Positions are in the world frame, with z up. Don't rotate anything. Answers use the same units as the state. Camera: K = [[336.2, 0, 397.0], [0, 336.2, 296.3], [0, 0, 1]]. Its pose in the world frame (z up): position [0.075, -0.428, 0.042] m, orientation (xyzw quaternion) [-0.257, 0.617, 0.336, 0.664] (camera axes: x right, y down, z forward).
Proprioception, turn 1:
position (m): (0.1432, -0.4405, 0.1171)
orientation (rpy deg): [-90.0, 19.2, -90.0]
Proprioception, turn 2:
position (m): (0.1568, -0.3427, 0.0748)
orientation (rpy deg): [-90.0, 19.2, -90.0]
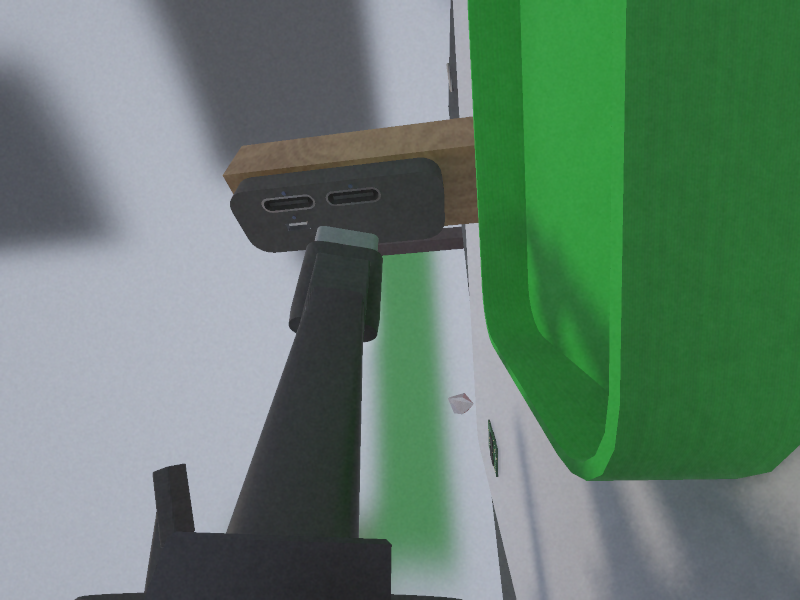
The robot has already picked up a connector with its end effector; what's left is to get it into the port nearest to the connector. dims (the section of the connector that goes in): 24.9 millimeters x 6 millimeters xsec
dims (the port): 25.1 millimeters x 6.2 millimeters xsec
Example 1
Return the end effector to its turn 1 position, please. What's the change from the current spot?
(-0.0136, -0.0978, 0.0423)
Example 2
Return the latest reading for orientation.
[-90.0, 19.2, -90.0]
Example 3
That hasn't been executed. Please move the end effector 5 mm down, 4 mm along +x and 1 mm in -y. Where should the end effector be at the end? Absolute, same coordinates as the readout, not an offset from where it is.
(0.1608, -0.3437, 0.0698)
